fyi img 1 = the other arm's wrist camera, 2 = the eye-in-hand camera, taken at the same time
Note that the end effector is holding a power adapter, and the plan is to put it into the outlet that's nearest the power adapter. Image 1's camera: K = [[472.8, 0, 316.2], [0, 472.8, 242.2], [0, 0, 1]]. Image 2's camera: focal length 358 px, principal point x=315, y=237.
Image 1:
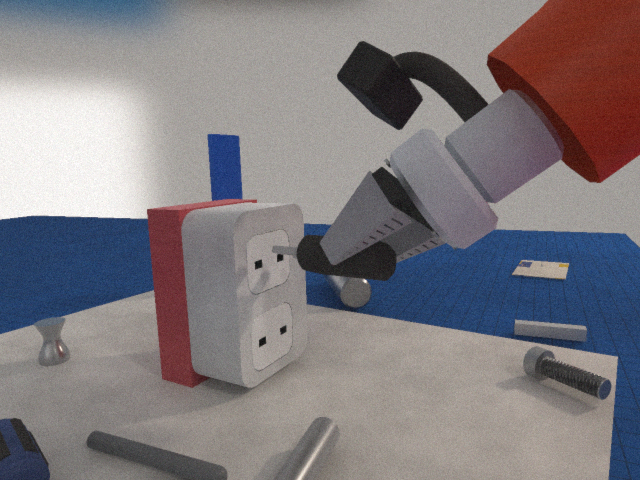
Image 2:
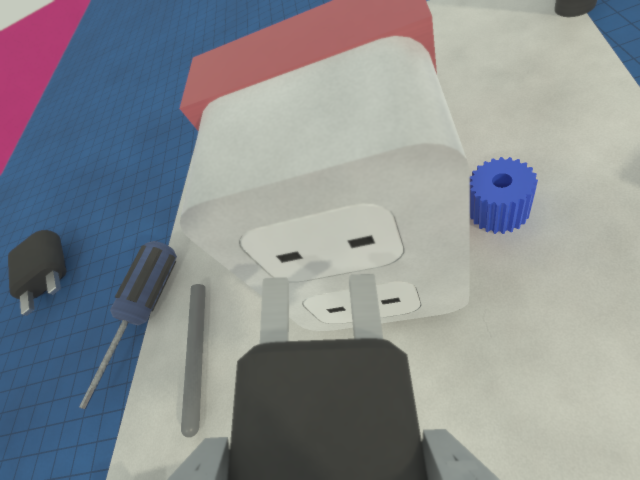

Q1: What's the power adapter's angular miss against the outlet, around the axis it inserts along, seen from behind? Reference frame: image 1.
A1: 19 degrees clockwise

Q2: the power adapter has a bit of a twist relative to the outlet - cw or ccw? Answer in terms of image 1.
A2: cw

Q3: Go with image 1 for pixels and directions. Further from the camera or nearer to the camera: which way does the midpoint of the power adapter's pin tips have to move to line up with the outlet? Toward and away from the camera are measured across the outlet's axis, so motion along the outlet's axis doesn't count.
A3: further

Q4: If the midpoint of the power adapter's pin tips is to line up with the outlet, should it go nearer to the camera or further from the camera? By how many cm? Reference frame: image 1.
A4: further, 0.15 cm

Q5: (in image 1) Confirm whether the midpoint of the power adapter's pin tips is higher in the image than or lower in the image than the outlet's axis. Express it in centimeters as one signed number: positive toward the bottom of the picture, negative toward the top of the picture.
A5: -0.58

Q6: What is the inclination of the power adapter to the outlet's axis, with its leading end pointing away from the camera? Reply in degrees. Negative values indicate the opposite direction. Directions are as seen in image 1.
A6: 0
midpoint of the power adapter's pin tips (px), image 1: x=285, y=252
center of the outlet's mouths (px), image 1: x=269, y=260
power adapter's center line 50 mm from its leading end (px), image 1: x=363, y=259
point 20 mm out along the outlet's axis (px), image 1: x=297, y=263
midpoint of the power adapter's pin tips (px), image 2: x=318, y=278
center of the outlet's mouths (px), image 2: x=324, y=249
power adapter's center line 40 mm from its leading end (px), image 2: x=326, y=460
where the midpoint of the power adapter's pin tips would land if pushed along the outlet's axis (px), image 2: x=317, y=239
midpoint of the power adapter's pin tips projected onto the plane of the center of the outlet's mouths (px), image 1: x=269, y=251

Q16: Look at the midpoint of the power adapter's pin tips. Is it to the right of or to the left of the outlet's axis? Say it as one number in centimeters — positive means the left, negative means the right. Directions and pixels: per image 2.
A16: 0.19

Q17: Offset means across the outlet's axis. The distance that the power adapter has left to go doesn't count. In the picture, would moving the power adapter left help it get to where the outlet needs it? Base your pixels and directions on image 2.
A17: No
